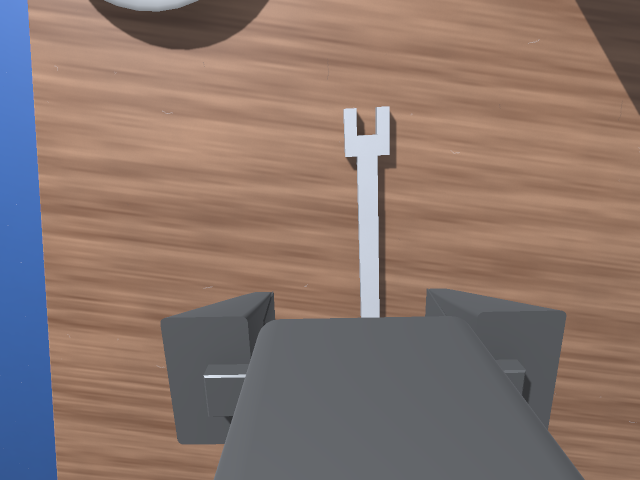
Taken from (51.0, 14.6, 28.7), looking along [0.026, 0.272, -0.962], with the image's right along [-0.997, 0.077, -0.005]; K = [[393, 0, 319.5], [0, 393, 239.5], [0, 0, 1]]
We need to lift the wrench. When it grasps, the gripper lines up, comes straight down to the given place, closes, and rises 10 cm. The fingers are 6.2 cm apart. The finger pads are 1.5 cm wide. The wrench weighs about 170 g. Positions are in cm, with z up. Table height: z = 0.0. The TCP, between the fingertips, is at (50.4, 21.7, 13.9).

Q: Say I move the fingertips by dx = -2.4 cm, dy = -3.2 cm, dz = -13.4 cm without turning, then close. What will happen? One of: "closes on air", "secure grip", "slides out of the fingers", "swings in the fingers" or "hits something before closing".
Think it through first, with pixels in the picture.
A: Open fingertips: (325, 183) and (412, 181)
Their height above the table: 0.5 cm
Way in: clear.
The fingers overlap it by 0.3 cm from their tips.
Width at the pads: 1.3 cm
Once gripped, the pads press on it head-on.
Weight: about 170 g
Center of mass: (368, 216), 2.5 cm horizontally from the middle of where it's gripped
The pads can hold that.
Answer: secure grip

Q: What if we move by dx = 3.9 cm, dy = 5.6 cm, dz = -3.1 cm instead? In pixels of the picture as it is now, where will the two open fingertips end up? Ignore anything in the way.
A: (219, 384) and (336, 382)

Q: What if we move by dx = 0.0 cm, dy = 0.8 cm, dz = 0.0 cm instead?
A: (276, 324) and (425, 321)

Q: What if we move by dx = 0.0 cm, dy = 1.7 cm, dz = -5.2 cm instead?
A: (288, 294) and (401, 292)

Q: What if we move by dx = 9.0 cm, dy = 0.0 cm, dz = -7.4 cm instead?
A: (139, 263) and (242, 261)

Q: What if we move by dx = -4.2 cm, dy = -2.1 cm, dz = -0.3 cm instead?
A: (375, 251) and (530, 247)

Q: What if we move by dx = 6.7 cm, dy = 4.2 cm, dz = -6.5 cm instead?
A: (184, 332) and (286, 330)

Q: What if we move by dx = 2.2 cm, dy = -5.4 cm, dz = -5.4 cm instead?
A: (233, 168) and (355, 165)
